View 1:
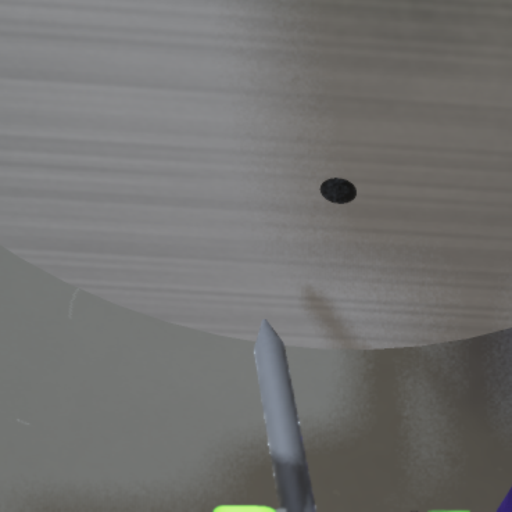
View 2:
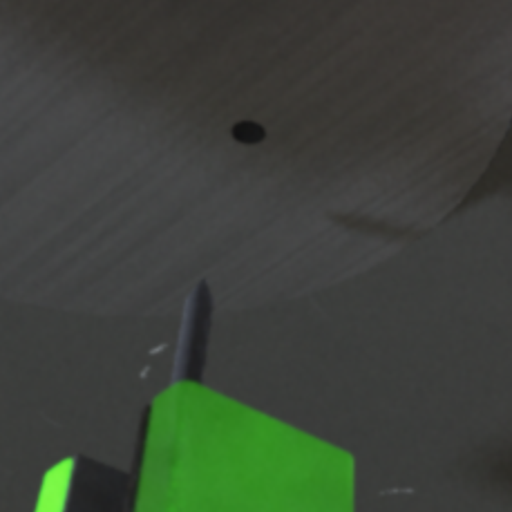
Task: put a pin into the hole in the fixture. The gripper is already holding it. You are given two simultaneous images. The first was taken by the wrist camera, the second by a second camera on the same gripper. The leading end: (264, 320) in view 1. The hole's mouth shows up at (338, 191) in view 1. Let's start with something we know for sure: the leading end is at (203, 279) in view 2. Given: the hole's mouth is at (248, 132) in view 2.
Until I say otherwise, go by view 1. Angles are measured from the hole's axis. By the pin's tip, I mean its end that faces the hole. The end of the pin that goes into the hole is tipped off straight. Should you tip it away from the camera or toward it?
toward
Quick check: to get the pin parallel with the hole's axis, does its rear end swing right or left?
left
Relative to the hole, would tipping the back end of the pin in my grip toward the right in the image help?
No
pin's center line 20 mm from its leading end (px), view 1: (291, 477)
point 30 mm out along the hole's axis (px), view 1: (290, 439)
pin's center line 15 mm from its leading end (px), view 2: (188, 372)
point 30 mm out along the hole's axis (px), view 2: (216, 371)
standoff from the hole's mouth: 17.3 mm
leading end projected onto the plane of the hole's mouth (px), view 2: (222, 152)
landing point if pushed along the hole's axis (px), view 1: (294, 188)
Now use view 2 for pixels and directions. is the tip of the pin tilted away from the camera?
yes
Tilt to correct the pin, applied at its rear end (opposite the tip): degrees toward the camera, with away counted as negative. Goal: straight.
-20°
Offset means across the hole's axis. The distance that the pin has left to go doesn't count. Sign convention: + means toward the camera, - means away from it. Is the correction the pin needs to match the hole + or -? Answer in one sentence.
The correction is +.
